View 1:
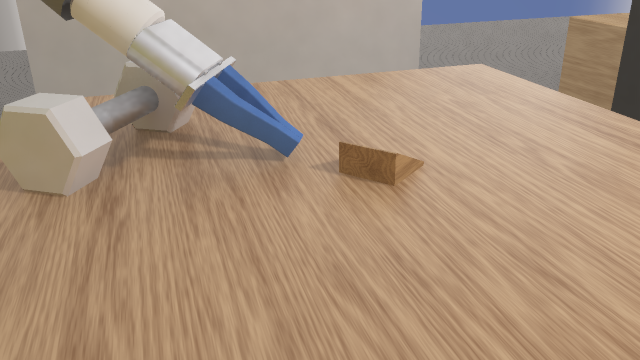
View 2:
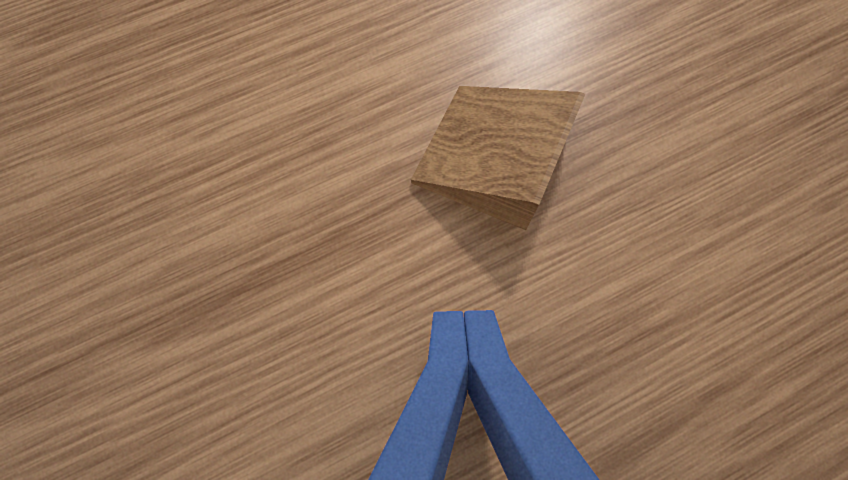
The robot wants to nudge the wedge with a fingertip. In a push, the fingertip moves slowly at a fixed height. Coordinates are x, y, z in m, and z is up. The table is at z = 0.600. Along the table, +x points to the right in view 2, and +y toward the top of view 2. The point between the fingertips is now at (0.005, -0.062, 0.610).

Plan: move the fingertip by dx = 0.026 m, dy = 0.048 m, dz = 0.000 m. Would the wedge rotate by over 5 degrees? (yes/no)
yes
